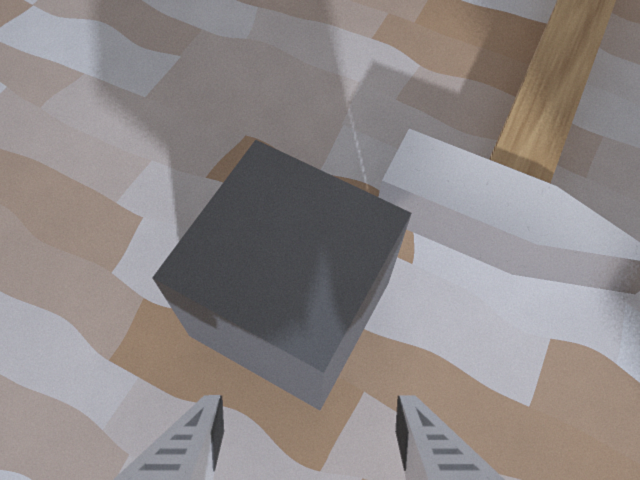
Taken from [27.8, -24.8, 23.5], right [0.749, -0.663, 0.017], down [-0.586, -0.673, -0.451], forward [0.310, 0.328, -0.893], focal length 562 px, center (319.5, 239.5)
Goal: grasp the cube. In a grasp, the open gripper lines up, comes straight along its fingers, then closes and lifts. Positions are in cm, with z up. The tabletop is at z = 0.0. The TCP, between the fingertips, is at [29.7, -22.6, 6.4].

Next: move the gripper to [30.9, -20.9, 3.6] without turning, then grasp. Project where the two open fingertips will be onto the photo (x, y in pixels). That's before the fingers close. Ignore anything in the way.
[232, 367] and [376, 367]

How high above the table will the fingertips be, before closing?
3.6 cm

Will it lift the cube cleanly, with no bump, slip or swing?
No

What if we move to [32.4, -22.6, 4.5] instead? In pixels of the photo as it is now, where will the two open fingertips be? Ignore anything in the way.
[294, 369] and [444, 370]

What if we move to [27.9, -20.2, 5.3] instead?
[134, 399] and [295, 399]

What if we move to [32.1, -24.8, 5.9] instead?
[333, 418] and [500, 418]

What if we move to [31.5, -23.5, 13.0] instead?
[277, 328] and [538, 329]
